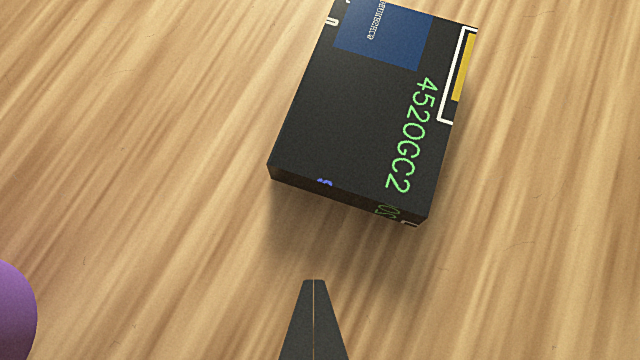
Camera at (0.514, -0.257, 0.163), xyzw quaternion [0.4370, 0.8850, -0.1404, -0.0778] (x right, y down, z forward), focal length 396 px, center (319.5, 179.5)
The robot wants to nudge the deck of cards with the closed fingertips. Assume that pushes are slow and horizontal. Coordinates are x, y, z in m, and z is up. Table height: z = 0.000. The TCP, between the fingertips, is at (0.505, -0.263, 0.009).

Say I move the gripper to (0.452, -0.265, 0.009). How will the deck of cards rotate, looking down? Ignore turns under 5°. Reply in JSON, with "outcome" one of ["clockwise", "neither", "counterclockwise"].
{"outcome": "counterclockwise"}

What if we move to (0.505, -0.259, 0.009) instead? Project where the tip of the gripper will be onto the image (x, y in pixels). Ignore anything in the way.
(322, 290)

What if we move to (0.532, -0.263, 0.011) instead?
(268, 344)

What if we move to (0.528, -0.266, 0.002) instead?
(271, 329)

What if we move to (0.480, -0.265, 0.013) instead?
(349, 225)

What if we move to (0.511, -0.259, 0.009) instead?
(315, 303)
